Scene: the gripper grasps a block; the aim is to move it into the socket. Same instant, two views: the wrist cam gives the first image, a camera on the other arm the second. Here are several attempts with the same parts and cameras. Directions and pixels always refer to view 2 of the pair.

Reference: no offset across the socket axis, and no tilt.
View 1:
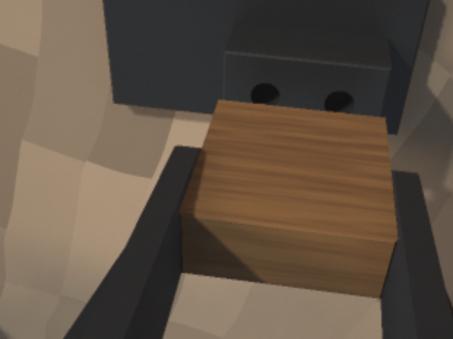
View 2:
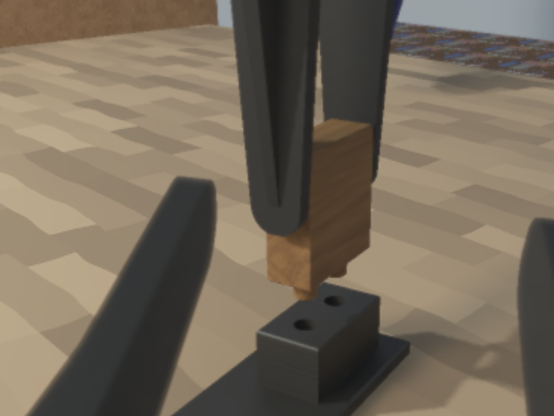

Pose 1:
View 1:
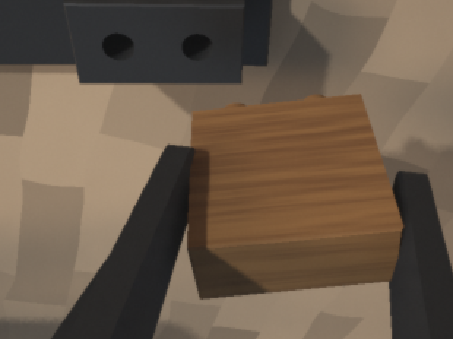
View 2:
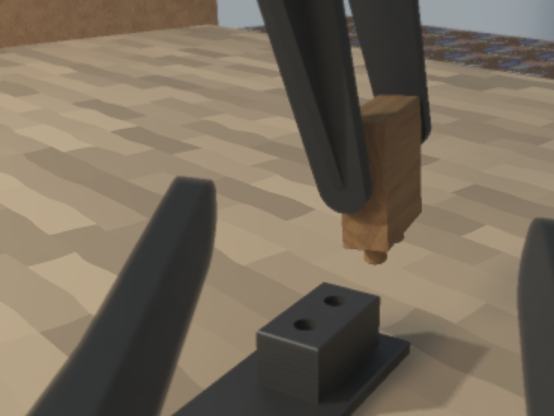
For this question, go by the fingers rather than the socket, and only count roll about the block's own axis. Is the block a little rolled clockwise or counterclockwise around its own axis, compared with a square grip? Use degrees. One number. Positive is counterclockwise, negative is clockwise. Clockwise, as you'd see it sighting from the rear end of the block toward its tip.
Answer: 8
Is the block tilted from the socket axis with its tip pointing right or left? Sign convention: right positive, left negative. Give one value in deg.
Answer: 3
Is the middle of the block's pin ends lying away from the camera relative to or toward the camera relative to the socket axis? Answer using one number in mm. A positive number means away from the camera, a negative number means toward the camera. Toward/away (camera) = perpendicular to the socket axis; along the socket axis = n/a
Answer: 18
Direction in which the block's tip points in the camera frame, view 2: [0.06, 0.92, 0.38]

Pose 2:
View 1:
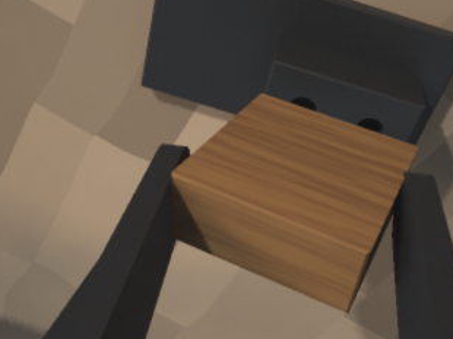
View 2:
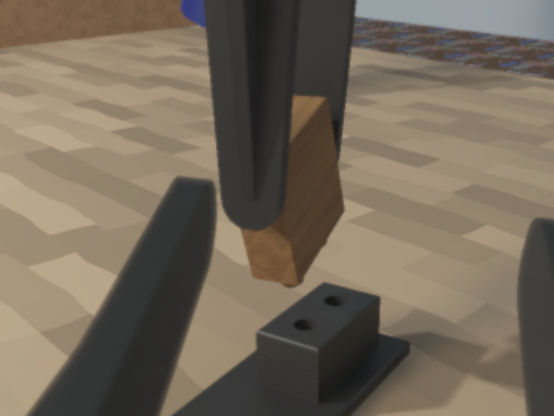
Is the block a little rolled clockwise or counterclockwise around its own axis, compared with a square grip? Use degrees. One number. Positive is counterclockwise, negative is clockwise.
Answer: -5
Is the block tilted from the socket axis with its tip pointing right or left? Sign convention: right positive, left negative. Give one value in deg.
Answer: 8
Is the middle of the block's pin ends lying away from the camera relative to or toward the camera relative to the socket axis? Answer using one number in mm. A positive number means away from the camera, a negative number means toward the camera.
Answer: 2
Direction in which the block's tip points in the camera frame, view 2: [0.15, 0.78, 0.61]

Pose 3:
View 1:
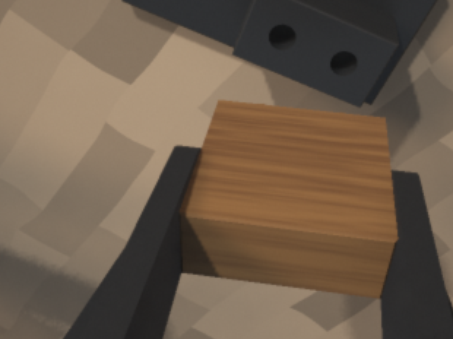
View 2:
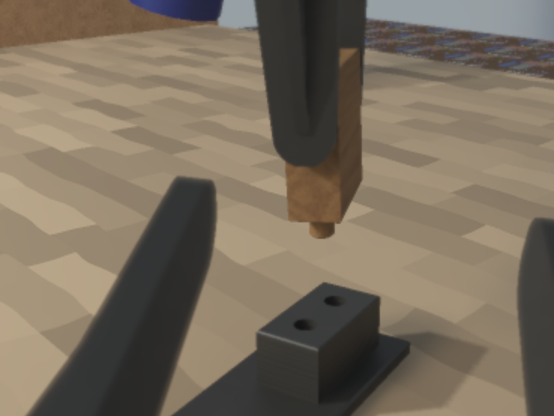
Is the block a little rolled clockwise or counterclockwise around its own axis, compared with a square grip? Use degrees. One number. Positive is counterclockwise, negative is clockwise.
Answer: 0
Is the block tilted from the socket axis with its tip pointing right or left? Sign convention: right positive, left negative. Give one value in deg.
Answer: 2
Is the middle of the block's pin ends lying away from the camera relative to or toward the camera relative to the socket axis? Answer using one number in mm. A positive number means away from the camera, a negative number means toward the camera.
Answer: -2
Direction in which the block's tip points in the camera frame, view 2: [0.04, 0.92, 0.39]

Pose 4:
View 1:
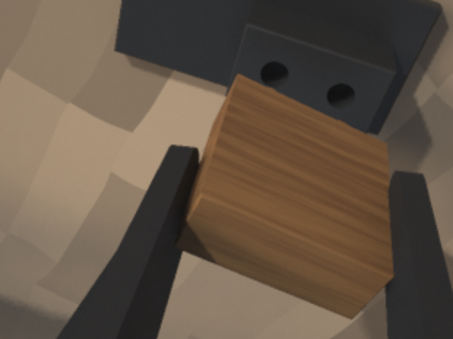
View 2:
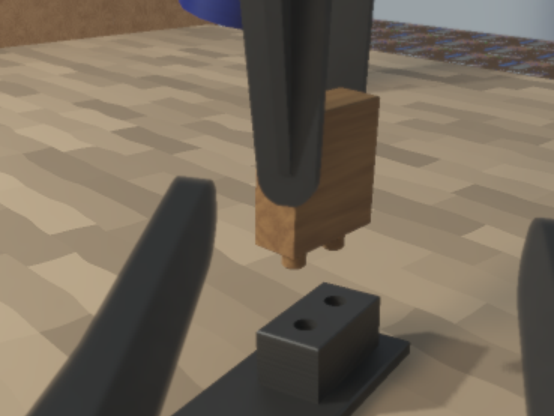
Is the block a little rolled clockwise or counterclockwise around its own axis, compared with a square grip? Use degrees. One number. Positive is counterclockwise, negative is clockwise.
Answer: -22
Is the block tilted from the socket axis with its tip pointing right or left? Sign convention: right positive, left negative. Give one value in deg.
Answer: -3
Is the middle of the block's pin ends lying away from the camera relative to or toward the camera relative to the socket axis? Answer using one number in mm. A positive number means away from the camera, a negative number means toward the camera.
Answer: 0
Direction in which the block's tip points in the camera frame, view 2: [-0.04, 0.91, 0.42]

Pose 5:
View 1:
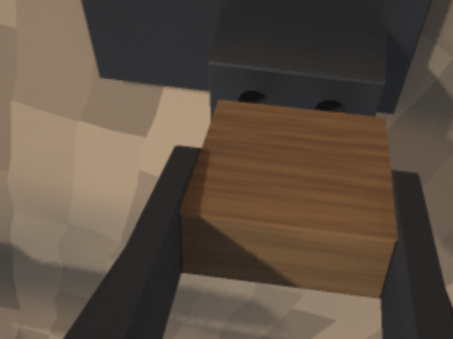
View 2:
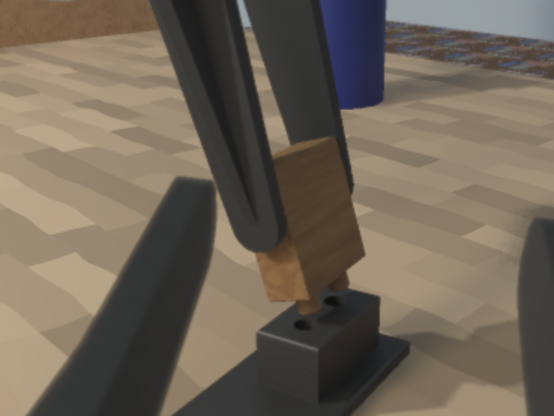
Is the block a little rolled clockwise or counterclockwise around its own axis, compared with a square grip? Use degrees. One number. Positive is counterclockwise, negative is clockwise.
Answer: 0
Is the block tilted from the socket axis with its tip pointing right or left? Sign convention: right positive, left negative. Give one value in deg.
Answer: 15
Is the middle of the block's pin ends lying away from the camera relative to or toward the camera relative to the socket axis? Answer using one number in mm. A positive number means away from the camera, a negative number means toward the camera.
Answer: 2
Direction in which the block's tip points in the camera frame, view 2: [0.26, 0.94, 0.24]
